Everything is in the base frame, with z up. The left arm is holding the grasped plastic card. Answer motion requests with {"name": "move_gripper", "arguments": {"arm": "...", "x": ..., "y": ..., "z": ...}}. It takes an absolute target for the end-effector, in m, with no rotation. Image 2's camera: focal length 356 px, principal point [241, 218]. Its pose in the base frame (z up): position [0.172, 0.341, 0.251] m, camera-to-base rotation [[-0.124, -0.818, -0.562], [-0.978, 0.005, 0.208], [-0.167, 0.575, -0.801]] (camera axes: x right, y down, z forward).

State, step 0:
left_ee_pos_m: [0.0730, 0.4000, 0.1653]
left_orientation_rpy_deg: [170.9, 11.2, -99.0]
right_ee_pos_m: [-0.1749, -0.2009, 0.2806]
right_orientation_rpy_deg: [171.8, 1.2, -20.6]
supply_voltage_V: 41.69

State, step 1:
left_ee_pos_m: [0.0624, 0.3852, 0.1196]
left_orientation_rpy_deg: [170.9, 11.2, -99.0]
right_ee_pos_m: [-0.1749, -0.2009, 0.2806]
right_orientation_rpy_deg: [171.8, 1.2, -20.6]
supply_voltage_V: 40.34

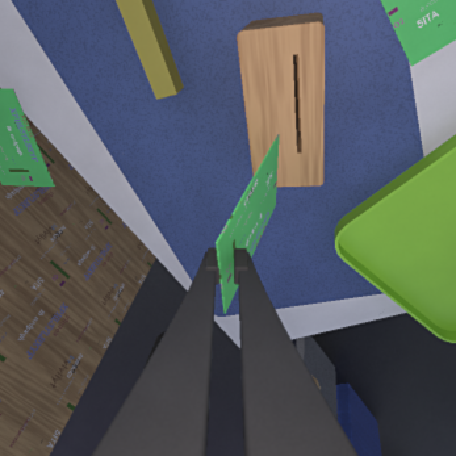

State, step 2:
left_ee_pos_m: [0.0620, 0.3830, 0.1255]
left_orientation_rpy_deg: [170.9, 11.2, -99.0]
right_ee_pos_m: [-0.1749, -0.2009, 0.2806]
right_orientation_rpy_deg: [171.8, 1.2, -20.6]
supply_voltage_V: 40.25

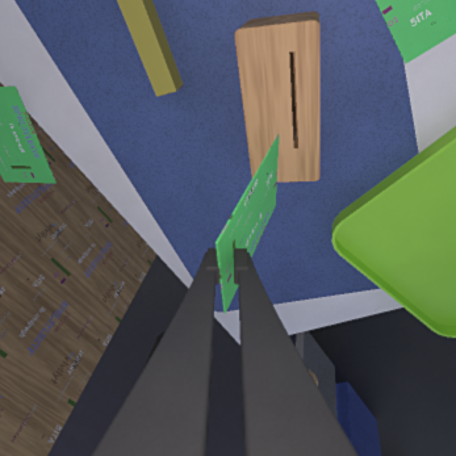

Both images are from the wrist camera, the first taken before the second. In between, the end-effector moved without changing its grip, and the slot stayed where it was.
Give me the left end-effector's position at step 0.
[0.0730, 0.4000, 0.1653]

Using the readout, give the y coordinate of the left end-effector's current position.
0.3830 m
